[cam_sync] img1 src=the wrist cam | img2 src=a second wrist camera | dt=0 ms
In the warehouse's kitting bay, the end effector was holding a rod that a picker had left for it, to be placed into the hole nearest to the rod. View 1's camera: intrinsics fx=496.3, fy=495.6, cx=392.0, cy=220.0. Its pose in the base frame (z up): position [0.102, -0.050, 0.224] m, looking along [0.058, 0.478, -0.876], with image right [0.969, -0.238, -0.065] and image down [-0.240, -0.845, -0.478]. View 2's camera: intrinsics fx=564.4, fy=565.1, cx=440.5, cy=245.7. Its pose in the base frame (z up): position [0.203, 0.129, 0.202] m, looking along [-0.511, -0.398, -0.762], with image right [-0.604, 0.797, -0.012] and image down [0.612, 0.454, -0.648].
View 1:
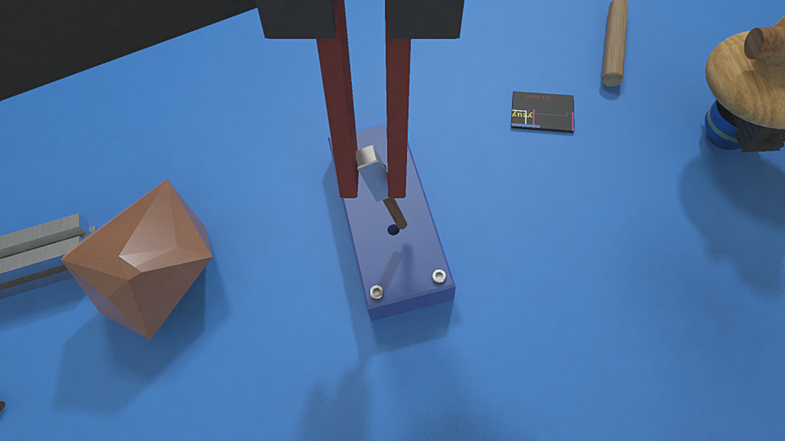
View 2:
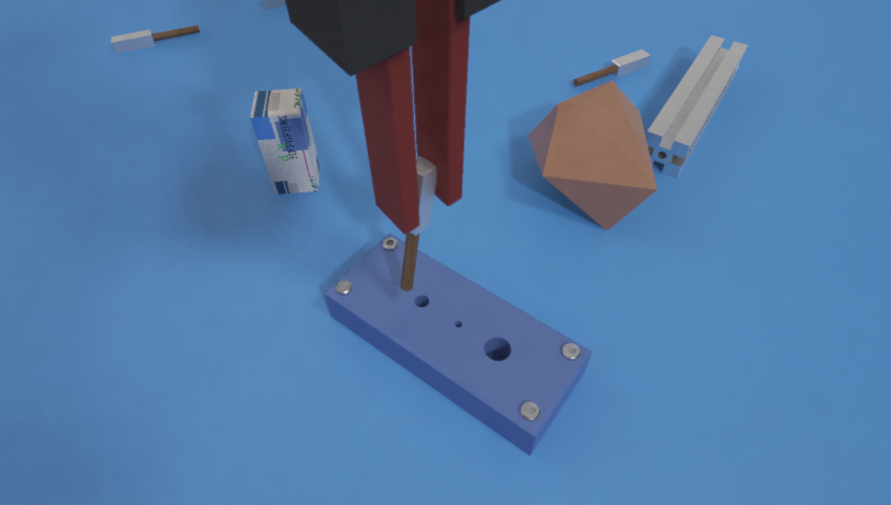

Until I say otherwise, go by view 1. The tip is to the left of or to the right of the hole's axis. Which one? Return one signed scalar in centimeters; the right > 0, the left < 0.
0.4

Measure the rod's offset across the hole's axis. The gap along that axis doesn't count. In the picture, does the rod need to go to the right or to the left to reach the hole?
It needs to go to the left.

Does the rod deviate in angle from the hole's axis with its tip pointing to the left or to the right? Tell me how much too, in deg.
right, 11°

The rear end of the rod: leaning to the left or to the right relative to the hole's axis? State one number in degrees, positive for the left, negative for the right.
11

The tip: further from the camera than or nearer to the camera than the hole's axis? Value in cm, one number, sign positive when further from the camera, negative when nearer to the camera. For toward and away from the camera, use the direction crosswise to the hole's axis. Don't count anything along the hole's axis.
-0.3

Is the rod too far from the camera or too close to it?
Too close to the camera, by 3 mm.

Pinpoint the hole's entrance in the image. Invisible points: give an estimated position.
(393,229)

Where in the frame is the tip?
(402,224)

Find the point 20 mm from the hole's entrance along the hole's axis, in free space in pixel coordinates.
(390,206)

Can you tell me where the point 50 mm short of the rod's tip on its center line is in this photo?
(366,158)

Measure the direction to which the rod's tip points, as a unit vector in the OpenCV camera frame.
[0.25, 0.45, 0.86]

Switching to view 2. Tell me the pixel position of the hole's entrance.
(421,301)

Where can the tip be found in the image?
(406,286)

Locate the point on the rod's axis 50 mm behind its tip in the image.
(420,168)

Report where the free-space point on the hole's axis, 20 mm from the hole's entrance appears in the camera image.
(419,267)

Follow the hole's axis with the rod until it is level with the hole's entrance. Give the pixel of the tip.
(408,302)

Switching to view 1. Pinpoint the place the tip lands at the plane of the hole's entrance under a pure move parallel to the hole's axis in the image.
(403,235)
